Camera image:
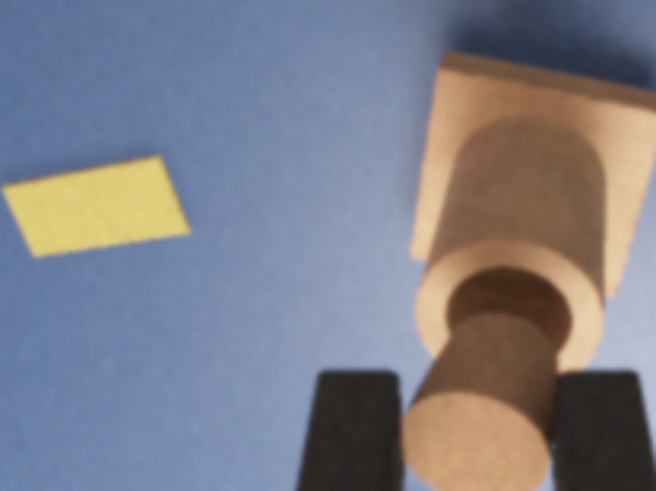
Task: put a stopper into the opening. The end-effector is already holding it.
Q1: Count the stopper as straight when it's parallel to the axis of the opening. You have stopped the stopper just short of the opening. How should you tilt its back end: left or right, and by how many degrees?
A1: Right, 6.4°
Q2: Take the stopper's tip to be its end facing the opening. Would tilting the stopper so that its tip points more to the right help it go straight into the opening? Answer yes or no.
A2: no
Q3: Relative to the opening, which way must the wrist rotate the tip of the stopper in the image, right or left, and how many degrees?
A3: Left, 6.4 degrees
